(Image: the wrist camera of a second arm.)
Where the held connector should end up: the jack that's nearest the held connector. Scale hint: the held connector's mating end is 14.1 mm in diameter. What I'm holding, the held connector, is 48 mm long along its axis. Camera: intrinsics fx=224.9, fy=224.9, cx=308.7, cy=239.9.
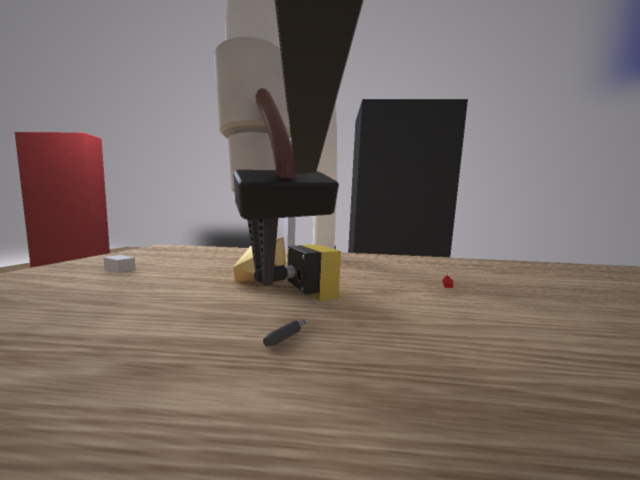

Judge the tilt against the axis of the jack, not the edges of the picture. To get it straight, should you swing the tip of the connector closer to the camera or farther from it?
closer

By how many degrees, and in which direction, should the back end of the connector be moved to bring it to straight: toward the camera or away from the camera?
13°, away from the camera

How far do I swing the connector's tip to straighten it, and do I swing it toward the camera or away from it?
13°, toward the camera

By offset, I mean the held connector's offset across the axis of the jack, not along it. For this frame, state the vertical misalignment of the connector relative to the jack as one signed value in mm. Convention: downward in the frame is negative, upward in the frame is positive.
+5.2 mm
